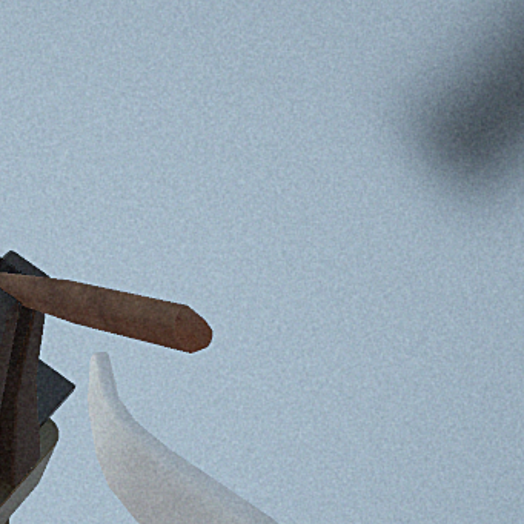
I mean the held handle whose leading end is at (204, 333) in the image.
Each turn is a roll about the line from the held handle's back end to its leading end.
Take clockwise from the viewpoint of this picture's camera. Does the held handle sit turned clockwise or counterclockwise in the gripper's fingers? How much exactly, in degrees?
counterclockwise, 27°

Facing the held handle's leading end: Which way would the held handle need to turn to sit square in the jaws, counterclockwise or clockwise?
clockwise
